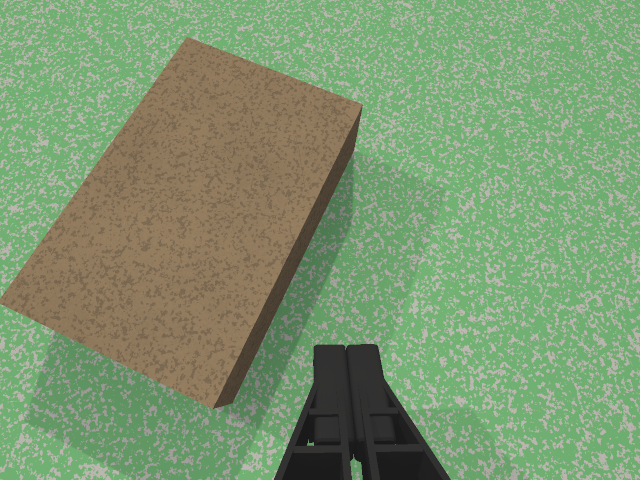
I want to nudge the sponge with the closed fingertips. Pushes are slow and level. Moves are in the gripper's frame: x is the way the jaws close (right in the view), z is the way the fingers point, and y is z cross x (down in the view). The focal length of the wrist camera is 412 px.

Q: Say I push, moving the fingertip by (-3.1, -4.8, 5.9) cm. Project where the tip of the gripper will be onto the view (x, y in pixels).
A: (247, 122)

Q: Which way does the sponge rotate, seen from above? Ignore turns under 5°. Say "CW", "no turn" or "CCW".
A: CCW
